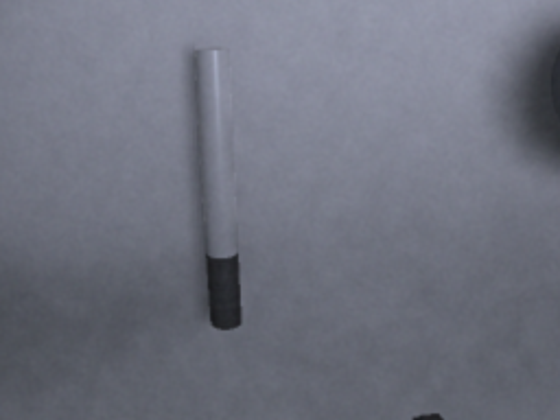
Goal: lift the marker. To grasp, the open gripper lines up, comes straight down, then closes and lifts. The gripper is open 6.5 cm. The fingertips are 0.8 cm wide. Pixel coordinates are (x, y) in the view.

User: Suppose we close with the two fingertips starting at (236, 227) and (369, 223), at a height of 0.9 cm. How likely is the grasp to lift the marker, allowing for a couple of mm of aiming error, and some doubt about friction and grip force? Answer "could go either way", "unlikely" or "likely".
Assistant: unlikely
